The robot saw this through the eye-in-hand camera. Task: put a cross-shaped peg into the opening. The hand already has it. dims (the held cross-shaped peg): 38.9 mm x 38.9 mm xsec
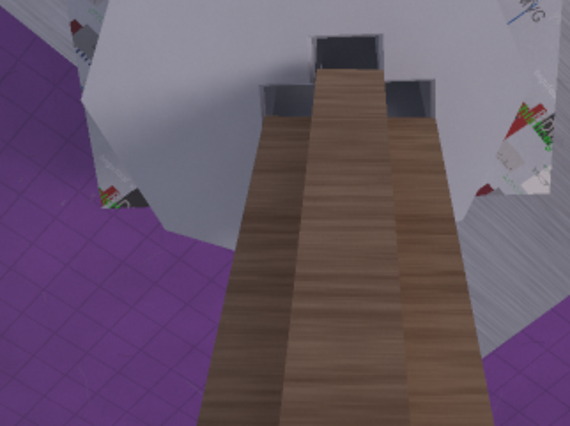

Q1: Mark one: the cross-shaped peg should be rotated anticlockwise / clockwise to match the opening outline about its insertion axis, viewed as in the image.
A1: anticlockwise
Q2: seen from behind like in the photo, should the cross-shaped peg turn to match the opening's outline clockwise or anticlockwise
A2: anticlockwise
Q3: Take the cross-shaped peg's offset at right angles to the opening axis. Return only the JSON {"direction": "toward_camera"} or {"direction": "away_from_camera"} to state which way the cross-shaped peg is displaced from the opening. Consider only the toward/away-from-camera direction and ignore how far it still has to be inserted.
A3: {"direction": "away_from_camera"}
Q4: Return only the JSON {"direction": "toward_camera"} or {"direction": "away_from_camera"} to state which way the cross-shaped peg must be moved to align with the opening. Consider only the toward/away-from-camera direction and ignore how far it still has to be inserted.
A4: {"direction": "toward_camera"}
